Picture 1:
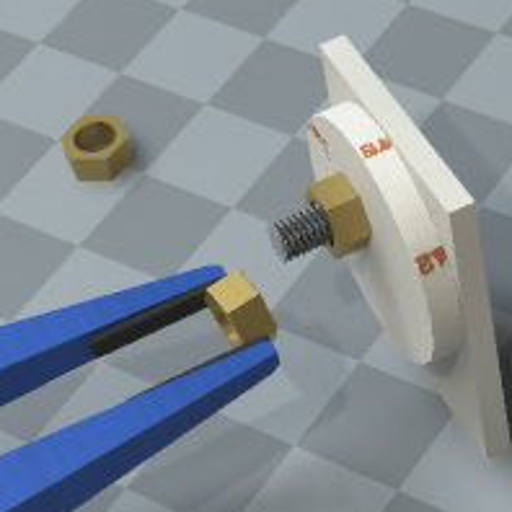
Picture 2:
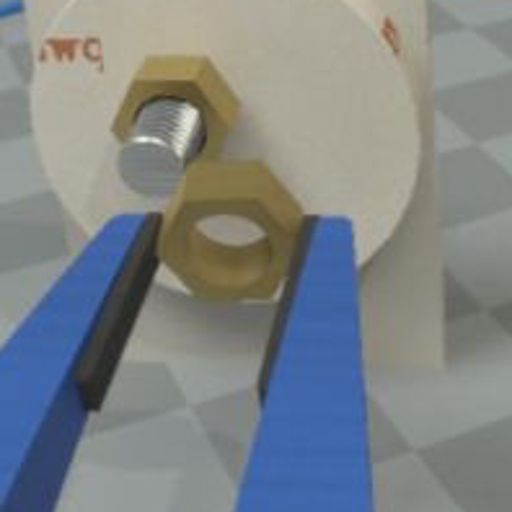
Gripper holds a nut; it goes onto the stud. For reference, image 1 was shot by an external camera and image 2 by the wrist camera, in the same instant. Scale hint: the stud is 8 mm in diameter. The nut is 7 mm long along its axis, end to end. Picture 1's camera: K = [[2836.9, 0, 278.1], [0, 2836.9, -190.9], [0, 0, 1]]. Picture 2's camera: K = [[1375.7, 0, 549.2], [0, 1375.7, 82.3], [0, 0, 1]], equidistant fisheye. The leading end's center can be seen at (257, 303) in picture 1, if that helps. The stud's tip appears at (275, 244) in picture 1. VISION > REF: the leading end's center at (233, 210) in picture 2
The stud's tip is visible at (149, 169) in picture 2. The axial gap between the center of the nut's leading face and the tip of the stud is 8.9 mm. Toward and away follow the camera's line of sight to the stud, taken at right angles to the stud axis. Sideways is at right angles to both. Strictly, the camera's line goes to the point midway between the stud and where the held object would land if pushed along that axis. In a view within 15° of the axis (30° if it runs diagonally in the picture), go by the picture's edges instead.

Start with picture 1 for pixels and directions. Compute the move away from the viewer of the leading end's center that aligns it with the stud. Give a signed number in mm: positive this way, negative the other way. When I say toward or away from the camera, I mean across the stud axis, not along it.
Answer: +8.0
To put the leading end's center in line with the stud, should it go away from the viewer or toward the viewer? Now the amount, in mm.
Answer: 8.0 mm away
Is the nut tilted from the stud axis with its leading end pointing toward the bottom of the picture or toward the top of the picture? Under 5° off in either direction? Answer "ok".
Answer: up
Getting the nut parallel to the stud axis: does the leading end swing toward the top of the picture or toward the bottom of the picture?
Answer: down
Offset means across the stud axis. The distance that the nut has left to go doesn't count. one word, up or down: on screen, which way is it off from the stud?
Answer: down
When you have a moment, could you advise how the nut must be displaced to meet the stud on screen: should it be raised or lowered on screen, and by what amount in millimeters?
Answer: Raised, 8.2 mm
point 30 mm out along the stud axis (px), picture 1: (124, 312)
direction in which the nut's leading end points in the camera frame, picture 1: [0.83, -0.49, 0.28]
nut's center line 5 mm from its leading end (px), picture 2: (229, 240)
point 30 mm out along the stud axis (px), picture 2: (70, 329)
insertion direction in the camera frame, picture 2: [0.00, -0.44, 0.90]
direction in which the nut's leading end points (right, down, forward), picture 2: [-0.11, -0.52, 0.85]
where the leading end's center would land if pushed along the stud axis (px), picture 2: (249, 167)
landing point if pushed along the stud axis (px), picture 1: (303, 283)
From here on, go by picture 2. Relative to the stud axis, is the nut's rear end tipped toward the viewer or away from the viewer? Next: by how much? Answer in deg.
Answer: 2° away
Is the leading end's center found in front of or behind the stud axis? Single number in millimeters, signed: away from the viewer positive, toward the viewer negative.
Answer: -5.7
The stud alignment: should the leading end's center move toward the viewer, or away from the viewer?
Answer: away
